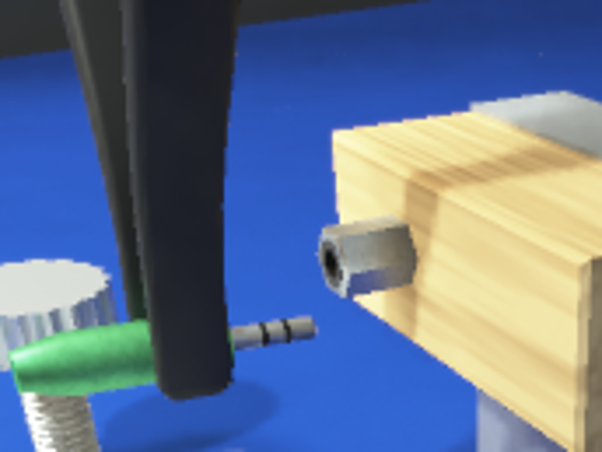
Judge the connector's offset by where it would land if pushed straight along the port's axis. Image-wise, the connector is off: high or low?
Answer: Low
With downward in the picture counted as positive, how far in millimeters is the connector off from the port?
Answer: +8.3 mm
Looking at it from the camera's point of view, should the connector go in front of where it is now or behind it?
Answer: front
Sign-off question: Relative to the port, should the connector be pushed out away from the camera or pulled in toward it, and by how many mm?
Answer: In toward the camera, 12.9 mm
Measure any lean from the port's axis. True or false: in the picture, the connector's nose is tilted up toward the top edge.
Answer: False
